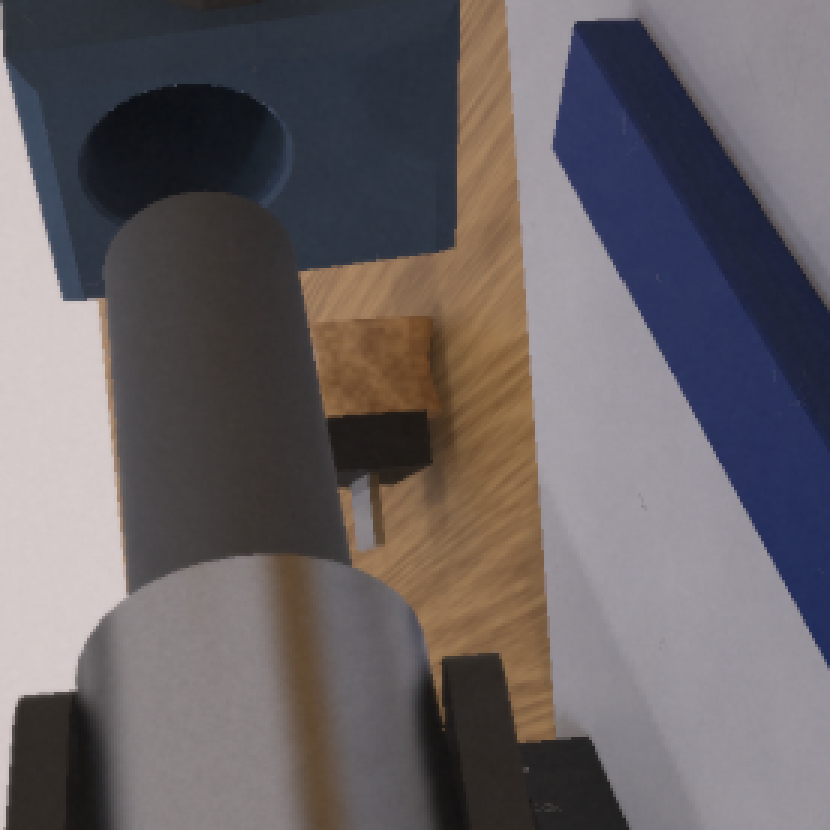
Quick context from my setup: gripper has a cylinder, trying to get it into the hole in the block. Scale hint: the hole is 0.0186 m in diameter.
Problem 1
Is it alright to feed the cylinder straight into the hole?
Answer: No. Tilt the cylinder's tail end 9° to the far side, pivoting on its tip. Move the cylinder 1.9 mm to the far side. Then guide it straight in.
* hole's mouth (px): [186, 164]
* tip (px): [200, 269]
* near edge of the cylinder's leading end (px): [190, 192]
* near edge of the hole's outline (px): [176, 89]
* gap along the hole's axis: 14.2 mm
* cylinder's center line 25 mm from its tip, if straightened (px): [231, 510]
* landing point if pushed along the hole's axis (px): [185, 149]
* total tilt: 9°
